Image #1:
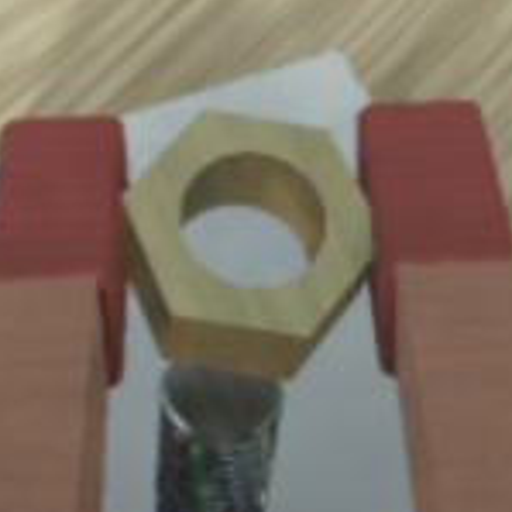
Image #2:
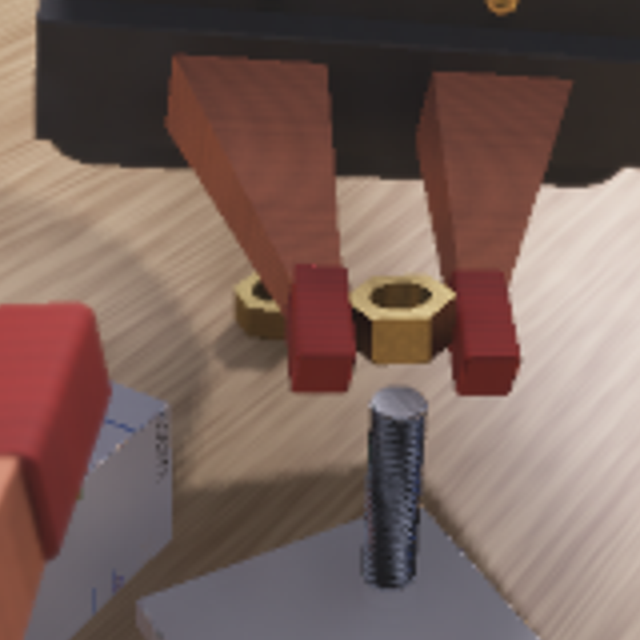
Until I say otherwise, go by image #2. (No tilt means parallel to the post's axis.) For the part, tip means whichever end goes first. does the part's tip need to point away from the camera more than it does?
yes
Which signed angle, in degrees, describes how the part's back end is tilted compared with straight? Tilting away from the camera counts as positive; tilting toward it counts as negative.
+7°
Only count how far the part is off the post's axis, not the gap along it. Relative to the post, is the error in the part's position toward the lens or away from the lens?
Toward the lens
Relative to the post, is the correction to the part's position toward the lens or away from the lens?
Away from the lens
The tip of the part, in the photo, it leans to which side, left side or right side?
right
